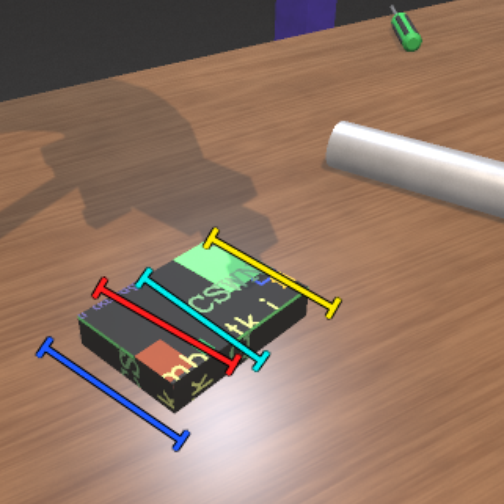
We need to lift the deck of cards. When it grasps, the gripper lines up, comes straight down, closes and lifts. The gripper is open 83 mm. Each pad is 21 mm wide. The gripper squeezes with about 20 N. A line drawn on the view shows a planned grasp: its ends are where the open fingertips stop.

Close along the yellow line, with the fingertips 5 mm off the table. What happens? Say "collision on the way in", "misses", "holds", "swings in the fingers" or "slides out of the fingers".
slides out of the fingers
